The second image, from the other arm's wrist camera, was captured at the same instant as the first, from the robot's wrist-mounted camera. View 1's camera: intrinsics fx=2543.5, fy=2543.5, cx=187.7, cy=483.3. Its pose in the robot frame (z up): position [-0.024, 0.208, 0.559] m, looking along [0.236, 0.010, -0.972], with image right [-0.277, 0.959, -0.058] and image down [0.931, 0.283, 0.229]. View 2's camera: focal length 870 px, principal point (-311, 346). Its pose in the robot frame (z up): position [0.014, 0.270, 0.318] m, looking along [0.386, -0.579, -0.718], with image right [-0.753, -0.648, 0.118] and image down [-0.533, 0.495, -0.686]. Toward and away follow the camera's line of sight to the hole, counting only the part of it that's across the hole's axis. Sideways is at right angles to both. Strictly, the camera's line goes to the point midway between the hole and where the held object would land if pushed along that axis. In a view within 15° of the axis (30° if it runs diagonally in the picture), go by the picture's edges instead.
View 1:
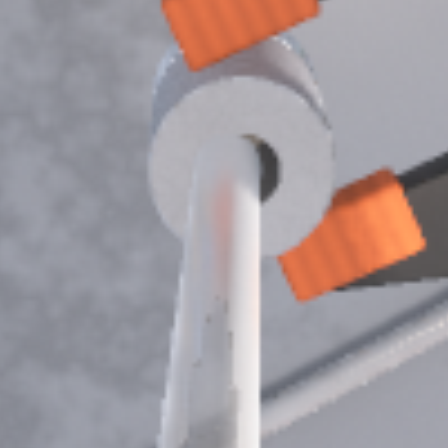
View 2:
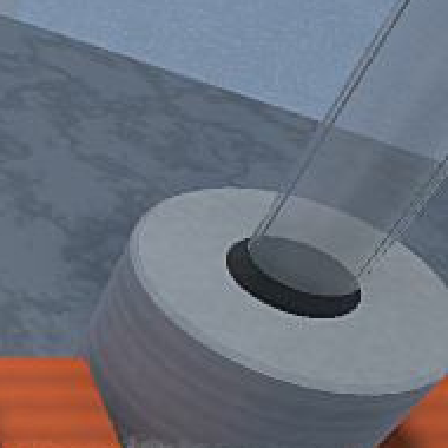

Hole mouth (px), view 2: (292, 275)
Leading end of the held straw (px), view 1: (227, 166)
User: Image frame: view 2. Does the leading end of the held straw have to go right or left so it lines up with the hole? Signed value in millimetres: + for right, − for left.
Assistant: -0.1
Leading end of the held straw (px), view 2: (304, 261)
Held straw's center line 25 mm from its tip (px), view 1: (224, 217)
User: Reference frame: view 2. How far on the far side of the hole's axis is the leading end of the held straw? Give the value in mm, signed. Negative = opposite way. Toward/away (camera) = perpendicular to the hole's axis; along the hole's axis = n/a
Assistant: 1.7
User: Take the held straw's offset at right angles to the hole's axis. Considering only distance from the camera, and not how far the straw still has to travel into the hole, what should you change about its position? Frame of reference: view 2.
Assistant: Move it closer to the camera
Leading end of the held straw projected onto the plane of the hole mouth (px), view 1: (227, 165)
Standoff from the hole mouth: 0.3 mm
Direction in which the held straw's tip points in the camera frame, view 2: [-0.02, 0.70, 0.71]
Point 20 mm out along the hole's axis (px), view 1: (246, 214)
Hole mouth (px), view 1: (242, 171)
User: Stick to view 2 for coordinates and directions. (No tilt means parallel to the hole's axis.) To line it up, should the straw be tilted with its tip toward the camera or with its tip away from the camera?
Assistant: Tilt it 2° with its tip away from the camera.
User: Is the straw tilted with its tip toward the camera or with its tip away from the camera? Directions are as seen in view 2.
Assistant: It's tilted 2° with its tip toward the camera.
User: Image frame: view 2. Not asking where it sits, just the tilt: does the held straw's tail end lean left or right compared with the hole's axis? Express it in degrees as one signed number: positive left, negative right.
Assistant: 0
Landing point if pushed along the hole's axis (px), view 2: (302, 263)
